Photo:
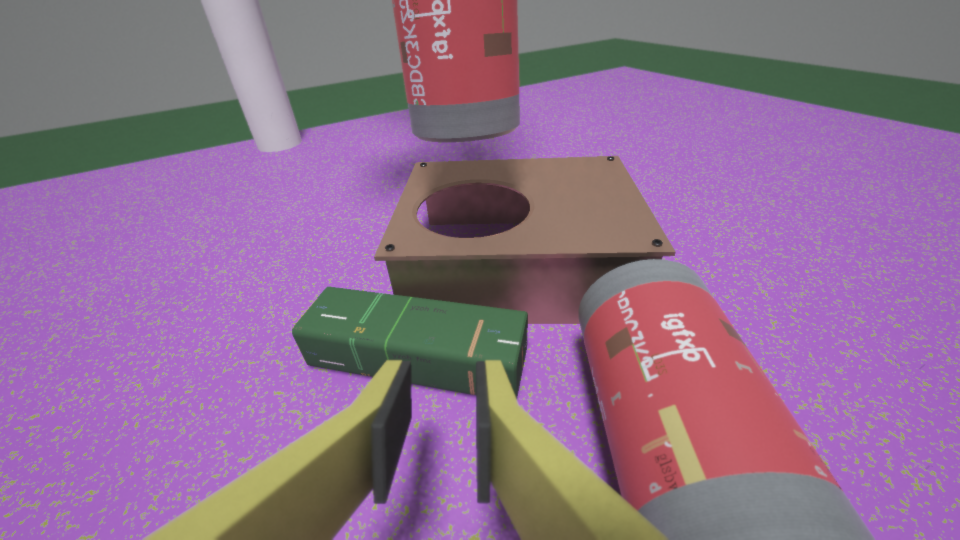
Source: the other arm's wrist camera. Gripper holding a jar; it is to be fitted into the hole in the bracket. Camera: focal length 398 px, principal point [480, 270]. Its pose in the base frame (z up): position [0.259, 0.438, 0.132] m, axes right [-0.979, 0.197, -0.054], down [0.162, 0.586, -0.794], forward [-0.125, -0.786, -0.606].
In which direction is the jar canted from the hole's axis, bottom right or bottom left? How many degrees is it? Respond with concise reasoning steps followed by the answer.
Bottom at [466, 131]
30 mm back along its center line: [459, 54]
If it were straight, that would be at [460, 55]
The difference has a component of 1.0 px left
At about 2.49 px/mm, that's 1.0 / 2.49 = 0.4 mm
Its back end leans asin(0.4 / 30) = 1° that way, so its bottom points right
Answer: Right, 1°
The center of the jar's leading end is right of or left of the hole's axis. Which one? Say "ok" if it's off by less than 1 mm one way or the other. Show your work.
Bottom at [466, 131], hole at [473, 205]
Gap along the axis ≈ 33.7 mm
Pushed straight in, it lands at [471, 200]
Its miss has a component of 1.2 px left
Scale that way ≈ 2.05 px/mm
Offset = 1.2 / 2.05 = 0.6 mm
Answer: ok
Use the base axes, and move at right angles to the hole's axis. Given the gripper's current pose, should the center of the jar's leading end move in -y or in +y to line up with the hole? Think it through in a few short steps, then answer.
Move right ≈ 0.6 mm, along [-0.99, 0.15, 0.00]
Move away from the camera ≈ -5.6 mm, along [-0.15, -0.99, 0.00]
y: 0.6 × 0.15 + -5.6 × -0.99 = 5.6 mm
Answer: +y
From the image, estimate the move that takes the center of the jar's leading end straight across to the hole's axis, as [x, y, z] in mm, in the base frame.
[0.2, 5.7, 0.0]
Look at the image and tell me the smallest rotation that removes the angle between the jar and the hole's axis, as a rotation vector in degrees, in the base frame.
[-8, 0, 0]
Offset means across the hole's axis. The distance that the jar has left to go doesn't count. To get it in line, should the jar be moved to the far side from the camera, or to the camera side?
To the camera side, 5.6 mm.
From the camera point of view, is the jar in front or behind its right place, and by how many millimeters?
Behind, 5.6 mm
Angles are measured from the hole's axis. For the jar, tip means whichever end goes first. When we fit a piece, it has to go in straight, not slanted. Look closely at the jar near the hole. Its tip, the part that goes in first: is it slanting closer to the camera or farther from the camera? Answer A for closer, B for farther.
A
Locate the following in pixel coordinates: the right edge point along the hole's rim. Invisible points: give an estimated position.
[529, 201]
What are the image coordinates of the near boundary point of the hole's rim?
[475, 235]
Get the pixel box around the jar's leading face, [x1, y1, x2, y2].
[417, 122, 515, 142]
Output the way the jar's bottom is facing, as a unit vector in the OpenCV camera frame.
[0.07, 0.87, 0.49]
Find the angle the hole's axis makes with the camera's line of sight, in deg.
62°
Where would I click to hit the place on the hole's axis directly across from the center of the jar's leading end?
[468, 135]
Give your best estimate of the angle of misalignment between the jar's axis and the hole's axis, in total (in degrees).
8°
